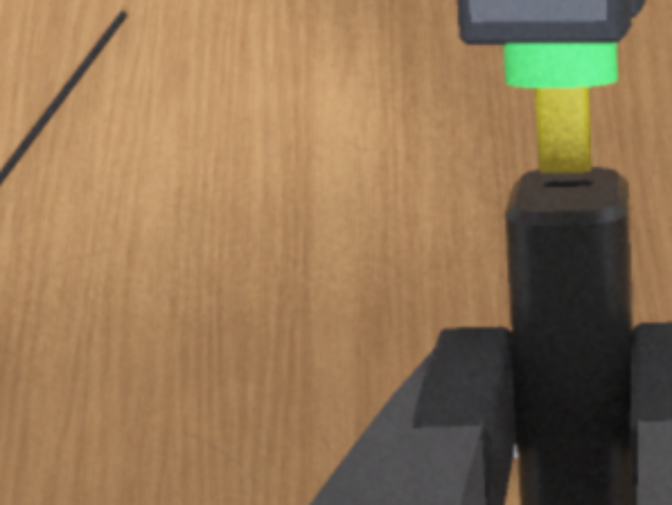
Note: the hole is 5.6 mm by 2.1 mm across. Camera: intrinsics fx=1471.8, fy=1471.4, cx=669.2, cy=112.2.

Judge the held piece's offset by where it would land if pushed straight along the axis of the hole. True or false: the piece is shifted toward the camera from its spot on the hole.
True
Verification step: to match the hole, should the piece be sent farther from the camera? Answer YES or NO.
YES
